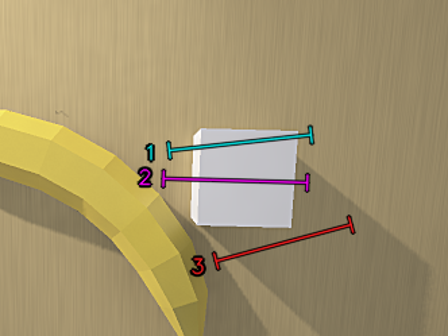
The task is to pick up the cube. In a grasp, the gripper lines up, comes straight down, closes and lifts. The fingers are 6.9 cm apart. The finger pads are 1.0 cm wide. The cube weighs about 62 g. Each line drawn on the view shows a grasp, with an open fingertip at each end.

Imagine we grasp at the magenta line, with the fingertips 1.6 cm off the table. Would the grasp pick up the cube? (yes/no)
yes
